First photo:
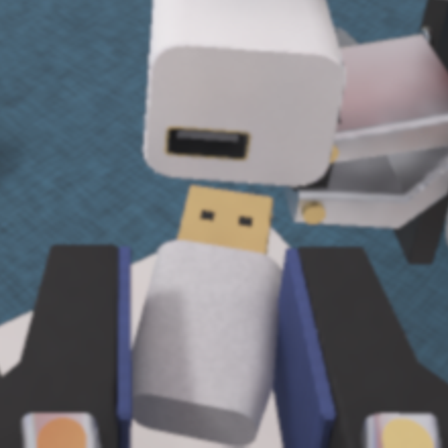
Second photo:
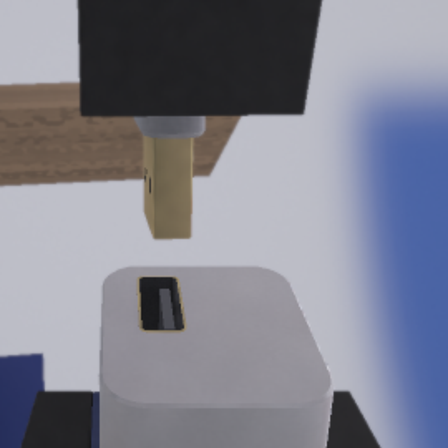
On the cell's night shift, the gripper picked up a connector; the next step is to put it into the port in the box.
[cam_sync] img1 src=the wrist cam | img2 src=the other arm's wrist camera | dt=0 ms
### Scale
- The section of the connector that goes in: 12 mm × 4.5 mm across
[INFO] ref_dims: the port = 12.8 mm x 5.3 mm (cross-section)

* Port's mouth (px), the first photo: [207, 143]
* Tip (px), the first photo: [230, 202]
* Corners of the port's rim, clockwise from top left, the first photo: [168, 127], [249, 133], [245, 159], [166, 153]
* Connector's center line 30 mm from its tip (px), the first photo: [198, 383]
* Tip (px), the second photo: [165, 224]
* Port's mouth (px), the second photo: [160, 302]
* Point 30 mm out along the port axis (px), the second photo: [165, 82]
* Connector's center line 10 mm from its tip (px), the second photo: [166, 144]
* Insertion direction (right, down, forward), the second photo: [0.00, 0.94, 0.34]
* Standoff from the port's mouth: 13 mm
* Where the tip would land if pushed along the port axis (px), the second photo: [163, 315]
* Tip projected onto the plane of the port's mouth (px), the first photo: [227, 143]
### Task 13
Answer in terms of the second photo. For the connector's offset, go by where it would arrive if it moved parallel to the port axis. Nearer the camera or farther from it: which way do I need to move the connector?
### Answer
Farther from it.
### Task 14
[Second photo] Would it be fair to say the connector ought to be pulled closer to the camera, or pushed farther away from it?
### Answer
pushed
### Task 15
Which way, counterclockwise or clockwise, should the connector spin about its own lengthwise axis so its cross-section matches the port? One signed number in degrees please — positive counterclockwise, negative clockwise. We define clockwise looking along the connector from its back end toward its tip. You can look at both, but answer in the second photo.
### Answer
-3
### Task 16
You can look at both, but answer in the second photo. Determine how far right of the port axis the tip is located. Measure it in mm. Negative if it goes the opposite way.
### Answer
0
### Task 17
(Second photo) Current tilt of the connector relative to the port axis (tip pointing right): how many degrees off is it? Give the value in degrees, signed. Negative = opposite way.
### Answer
1
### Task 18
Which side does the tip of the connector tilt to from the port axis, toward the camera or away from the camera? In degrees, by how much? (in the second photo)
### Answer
Toward, 10 deg
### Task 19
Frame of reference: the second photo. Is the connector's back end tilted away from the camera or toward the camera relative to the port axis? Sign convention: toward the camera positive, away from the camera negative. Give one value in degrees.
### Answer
-10
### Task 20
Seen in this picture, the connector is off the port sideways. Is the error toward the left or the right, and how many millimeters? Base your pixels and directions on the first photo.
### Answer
Toward the right, 3 mm
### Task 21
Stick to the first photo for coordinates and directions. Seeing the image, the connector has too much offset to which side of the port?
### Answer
The right
